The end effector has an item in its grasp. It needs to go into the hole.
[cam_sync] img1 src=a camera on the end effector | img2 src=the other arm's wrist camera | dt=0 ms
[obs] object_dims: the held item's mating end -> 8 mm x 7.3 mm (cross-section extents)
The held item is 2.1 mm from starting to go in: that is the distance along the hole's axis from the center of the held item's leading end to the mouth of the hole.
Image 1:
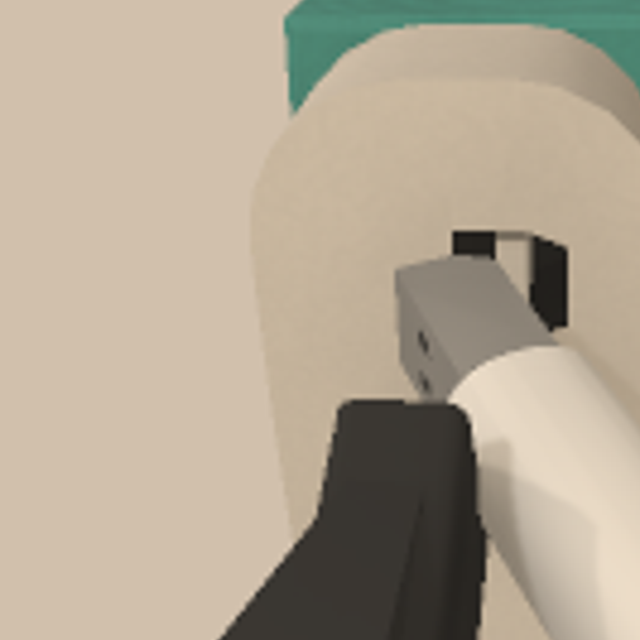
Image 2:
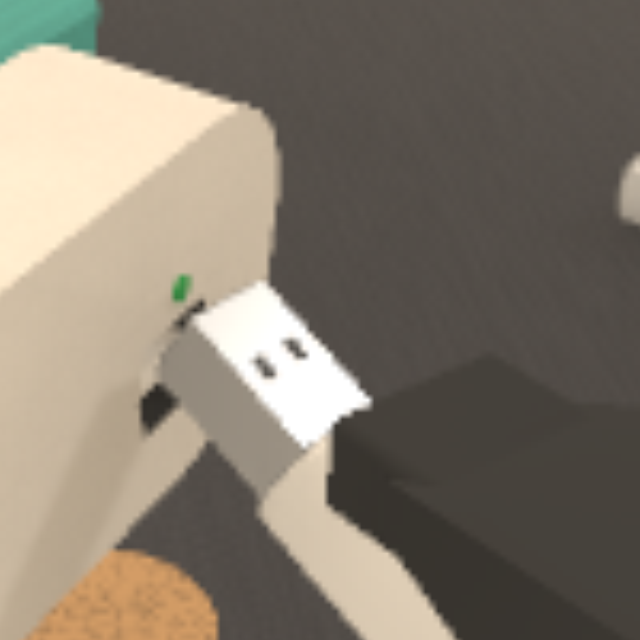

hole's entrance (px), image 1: [511, 287]
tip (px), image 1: [445, 302]
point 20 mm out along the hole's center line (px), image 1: [494, 443]
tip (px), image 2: [201, 327]
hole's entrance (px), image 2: [170, 370]
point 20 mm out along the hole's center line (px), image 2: [429, 468]
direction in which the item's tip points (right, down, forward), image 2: [-0.65, -0.71, 0.28]
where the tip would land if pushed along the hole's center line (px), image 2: [174, 318]
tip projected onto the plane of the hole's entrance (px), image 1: [448, 288]
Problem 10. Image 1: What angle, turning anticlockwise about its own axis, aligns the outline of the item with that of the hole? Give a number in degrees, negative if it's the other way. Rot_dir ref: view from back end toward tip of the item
0
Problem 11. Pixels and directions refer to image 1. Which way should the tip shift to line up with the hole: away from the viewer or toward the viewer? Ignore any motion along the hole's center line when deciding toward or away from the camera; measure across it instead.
toward
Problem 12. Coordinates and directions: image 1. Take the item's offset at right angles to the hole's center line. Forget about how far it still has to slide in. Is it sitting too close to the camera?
No
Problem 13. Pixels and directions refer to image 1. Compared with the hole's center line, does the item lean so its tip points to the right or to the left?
left
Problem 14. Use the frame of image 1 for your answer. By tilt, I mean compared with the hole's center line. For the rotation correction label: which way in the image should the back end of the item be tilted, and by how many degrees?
Left, 28°
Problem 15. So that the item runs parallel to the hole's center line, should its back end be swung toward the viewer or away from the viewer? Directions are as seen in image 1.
toward
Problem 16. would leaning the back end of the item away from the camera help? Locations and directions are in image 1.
no
